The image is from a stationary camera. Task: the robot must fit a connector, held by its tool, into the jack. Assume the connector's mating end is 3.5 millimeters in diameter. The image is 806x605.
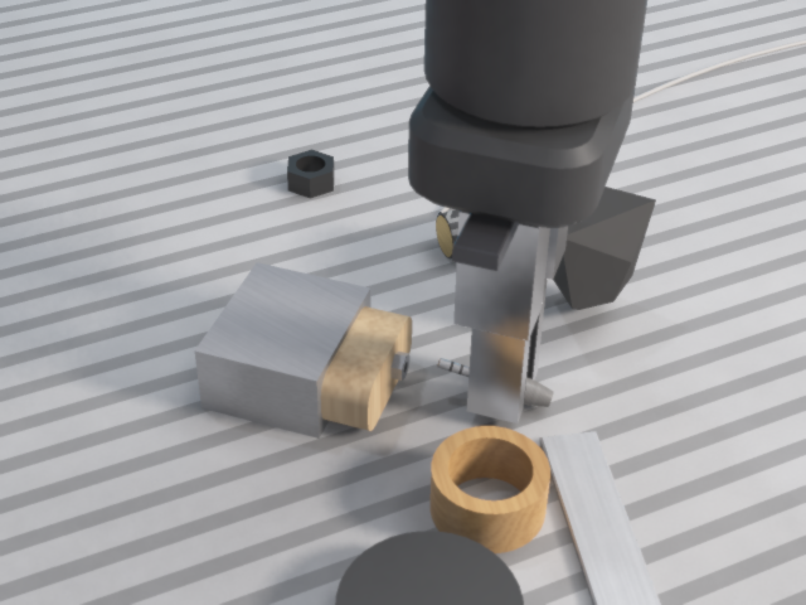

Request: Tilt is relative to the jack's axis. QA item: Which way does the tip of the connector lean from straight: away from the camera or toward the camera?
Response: The tip leans 14° toward the camera.
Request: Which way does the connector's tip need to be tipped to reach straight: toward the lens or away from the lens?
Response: Away from the lens, by 14°.
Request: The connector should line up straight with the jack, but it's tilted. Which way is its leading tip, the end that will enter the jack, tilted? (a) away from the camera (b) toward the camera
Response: b
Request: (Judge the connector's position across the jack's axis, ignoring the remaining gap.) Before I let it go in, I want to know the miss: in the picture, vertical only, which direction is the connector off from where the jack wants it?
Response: Up
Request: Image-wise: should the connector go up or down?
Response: Down
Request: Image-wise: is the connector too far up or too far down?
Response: Too far up
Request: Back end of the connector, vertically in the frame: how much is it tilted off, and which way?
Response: 5°, down
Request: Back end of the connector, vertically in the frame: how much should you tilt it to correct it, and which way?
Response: 5°, up
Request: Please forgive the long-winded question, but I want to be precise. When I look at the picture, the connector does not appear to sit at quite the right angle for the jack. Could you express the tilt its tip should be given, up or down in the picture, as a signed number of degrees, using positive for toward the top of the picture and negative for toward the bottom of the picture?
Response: -5°
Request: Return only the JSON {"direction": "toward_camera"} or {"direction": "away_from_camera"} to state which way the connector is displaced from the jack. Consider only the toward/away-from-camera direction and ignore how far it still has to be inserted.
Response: {"direction": "away_from_camera"}
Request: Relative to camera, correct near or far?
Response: Near
